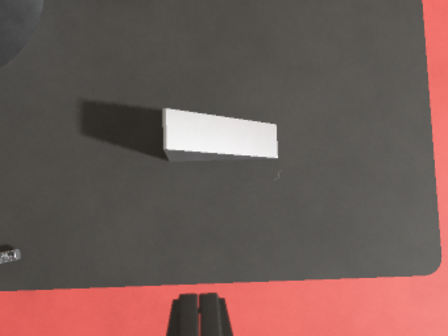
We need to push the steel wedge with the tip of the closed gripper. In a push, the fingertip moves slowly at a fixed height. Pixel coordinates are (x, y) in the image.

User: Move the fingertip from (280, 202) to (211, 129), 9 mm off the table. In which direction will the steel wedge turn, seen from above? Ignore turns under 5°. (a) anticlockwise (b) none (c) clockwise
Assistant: a
